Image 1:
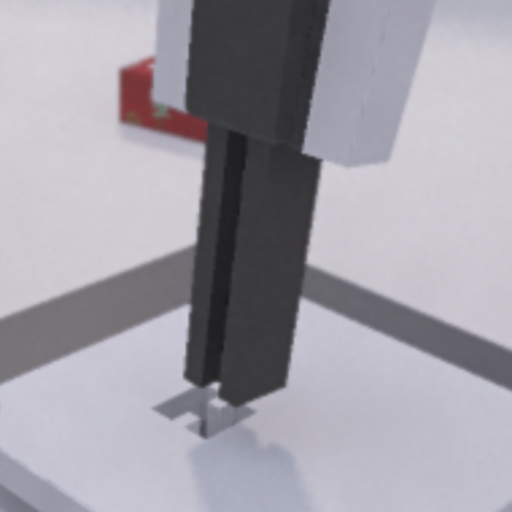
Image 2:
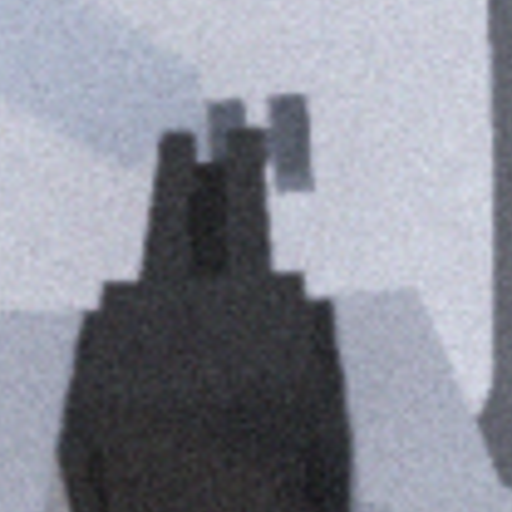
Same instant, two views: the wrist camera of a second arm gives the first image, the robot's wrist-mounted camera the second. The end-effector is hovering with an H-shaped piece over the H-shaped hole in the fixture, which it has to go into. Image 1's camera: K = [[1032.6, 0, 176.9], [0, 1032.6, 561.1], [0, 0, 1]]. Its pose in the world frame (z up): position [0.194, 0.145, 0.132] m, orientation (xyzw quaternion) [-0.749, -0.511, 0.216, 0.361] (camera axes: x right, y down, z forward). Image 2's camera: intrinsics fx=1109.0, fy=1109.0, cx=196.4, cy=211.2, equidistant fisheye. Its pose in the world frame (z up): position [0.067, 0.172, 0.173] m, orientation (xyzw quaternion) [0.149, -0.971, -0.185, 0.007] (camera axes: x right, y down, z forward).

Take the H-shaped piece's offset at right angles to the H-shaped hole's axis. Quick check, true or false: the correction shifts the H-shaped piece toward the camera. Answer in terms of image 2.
True
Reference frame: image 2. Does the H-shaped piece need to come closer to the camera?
Yes.
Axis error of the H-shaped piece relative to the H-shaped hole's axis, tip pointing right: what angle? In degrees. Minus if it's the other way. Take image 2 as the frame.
-1.0
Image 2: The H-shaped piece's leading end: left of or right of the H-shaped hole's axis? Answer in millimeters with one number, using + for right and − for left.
-5.7
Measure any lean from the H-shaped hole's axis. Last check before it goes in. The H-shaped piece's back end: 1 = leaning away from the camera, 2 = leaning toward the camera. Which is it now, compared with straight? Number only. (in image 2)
1
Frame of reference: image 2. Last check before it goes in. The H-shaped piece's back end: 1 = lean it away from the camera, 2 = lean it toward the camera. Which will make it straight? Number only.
2
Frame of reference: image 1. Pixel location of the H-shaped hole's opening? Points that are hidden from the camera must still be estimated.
[204, 410]
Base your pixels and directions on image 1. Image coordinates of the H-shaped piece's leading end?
[234, 384]
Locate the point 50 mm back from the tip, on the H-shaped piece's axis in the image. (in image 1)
[275, 67]
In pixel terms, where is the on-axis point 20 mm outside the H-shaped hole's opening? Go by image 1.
[211, 306]
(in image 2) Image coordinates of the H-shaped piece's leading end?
[214, 174]
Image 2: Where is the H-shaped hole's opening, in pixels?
[259, 146]
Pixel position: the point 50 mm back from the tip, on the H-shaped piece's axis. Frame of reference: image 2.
[208, 402]
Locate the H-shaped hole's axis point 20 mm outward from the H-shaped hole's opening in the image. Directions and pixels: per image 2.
[261, 200]
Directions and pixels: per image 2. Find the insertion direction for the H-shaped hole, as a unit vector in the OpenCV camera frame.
[0.04, -0.36, 0.93]
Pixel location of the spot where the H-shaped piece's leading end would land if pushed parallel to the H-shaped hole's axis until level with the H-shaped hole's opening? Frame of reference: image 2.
[216, 155]
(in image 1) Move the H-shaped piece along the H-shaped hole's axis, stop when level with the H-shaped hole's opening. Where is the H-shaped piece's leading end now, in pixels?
[231, 421]
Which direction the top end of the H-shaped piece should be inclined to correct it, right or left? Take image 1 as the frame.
It should be inclined to the left.
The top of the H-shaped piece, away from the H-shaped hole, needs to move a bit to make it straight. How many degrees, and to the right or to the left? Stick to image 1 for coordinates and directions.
1.9° to the left
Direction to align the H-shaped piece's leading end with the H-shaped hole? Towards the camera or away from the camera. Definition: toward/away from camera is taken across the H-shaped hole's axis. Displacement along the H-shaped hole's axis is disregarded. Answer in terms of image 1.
Away
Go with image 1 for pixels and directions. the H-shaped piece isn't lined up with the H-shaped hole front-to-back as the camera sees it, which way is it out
forward, toward the camera
